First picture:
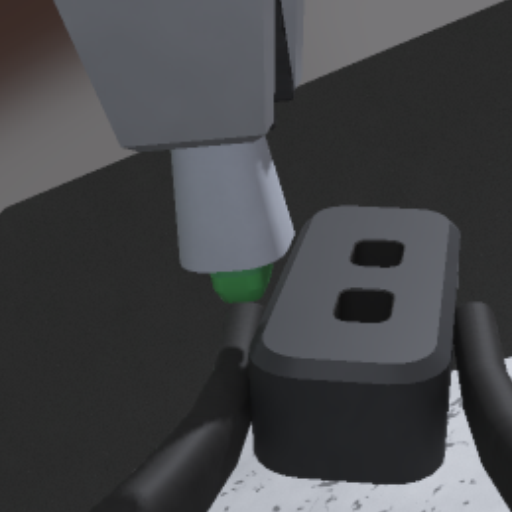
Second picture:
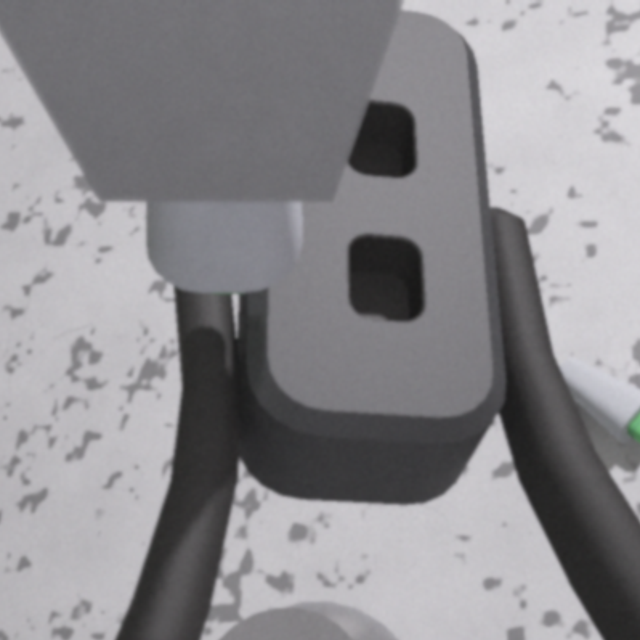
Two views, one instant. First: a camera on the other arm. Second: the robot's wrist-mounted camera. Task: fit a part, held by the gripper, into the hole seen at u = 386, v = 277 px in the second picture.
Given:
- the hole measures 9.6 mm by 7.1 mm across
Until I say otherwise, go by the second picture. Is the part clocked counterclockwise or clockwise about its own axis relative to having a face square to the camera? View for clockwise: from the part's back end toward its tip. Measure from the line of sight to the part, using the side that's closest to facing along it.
clockwise
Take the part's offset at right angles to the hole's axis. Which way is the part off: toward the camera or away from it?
Toward the camera, 3.6 mm.
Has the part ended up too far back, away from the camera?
No
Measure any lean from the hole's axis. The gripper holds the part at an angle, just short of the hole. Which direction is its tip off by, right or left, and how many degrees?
Right, 7 degrees
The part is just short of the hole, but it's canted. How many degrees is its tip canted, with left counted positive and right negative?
-7°
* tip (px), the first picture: (246, 289)
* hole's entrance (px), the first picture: (364, 304)
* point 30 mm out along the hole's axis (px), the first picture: (366, 69)
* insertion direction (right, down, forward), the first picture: [0.00, 0.88, 0.48]
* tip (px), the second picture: (228, 261)
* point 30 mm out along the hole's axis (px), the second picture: (468, 35)
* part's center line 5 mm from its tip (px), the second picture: (225, 228)
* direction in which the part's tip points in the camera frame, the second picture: [0.00, 0.41, 0.91]
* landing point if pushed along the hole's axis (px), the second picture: (227, 270)
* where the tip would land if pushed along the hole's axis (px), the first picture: (247, 300)
